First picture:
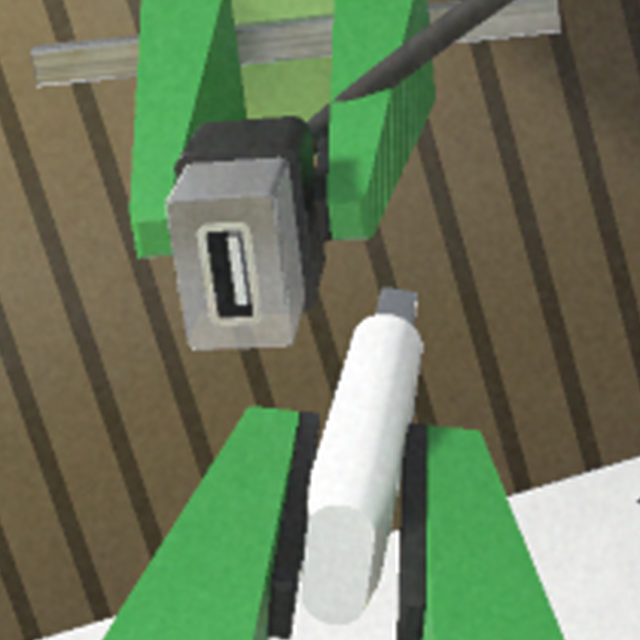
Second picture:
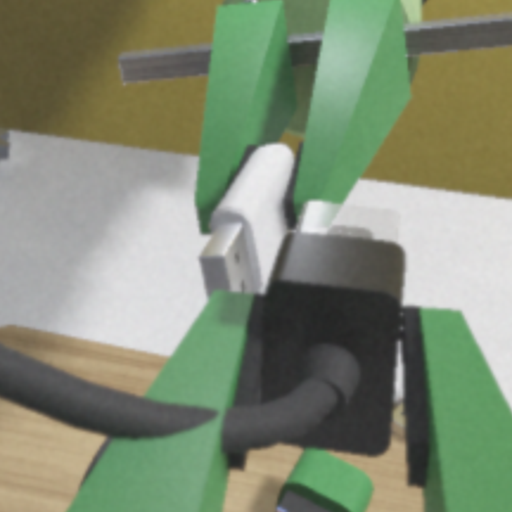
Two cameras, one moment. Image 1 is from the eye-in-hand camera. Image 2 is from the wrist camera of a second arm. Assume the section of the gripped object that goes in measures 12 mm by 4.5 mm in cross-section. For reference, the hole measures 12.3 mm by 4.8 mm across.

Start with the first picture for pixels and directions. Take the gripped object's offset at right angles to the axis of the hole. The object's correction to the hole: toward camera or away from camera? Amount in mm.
Toward camera, 1 mm.

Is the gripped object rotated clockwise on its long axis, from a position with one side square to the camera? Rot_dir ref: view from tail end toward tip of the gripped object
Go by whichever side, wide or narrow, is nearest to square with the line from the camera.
no

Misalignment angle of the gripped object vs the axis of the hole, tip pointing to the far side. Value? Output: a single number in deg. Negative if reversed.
-1.5

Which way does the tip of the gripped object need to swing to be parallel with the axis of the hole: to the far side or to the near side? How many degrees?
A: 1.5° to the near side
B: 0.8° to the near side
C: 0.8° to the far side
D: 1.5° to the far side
D

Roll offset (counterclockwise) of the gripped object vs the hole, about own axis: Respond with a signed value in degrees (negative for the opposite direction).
-12.0

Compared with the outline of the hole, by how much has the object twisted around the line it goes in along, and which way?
Clockwise, 12.0°.

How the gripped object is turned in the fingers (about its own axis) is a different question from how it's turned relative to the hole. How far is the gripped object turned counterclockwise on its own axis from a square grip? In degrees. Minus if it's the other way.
-1.9

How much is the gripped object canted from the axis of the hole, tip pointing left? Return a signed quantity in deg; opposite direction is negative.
-3.3

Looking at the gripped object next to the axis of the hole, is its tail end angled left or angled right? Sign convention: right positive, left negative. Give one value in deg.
-3.3

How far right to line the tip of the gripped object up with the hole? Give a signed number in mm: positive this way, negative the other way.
-22

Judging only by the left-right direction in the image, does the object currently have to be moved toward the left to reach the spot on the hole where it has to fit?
Yes

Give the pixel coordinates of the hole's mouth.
(229, 274)

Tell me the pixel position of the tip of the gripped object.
(394, 331)

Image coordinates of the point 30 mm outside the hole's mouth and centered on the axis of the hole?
(182, 392)

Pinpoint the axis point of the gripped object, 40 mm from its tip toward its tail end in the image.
(347, 523)

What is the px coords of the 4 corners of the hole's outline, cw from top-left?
(204, 231), (241, 229), (254, 316), (218, 318)

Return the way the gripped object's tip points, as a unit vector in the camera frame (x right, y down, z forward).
[0.22, -0.37, 0.90]

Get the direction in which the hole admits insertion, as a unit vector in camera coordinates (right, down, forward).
[0.16, -0.36, 0.92]

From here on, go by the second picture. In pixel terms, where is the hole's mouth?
(347, 269)

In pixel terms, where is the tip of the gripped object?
(217, 290)

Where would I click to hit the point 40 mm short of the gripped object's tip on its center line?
(273, 189)

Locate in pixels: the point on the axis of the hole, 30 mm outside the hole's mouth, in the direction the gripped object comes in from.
(363, 187)

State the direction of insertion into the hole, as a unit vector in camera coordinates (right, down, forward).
[-0.18, 0.34, -0.92]

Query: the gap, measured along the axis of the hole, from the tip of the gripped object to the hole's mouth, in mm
3 mm

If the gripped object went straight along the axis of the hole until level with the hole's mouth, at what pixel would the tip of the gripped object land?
(213, 298)

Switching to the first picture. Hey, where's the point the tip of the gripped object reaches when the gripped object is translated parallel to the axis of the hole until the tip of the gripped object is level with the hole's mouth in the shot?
(396, 322)

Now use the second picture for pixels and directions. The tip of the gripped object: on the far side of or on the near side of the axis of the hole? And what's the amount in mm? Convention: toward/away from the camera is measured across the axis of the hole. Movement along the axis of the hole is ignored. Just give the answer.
far side, 12 mm

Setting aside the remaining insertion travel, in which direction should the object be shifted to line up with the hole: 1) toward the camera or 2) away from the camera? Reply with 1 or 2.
1

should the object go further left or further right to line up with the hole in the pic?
further right

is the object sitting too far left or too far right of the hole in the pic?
too far left
